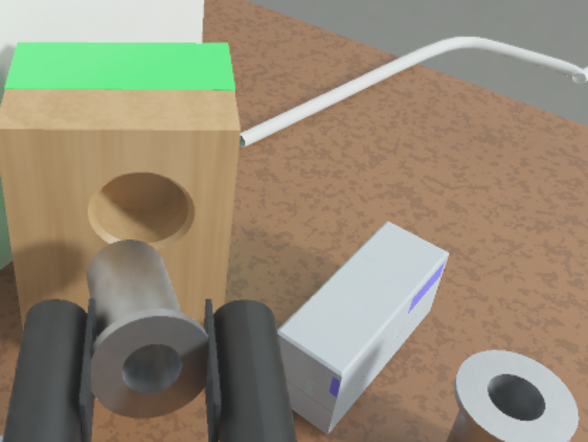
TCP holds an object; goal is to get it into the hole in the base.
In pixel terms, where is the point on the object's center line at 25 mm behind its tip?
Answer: (147, 352)
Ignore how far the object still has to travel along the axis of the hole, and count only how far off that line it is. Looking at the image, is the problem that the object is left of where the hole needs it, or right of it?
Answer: It's left of it.
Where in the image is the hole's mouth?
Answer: (141, 213)
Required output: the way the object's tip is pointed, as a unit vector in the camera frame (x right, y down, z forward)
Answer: [-0.18, -0.40, 0.90]
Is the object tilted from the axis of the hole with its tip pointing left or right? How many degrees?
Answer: Left, 10 degrees
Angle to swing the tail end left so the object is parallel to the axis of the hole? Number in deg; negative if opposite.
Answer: +10
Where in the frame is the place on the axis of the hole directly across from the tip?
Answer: (140, 252)
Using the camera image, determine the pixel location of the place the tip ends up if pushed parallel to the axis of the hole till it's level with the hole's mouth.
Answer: (127, 233)
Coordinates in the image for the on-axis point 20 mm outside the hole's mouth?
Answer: (140, 283)
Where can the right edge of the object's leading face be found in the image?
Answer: (164, 270)
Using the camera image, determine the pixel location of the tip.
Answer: (125, 273)
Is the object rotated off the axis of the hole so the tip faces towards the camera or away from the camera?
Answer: Away
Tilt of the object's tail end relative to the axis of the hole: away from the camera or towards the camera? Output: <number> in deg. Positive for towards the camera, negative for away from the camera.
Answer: +13
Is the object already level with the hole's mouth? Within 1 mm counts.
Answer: No
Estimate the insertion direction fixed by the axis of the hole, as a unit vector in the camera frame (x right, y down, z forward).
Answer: [0.00, -0.60, 0.80]
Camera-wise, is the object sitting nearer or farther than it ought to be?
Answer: farther
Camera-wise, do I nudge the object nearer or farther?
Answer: nearer
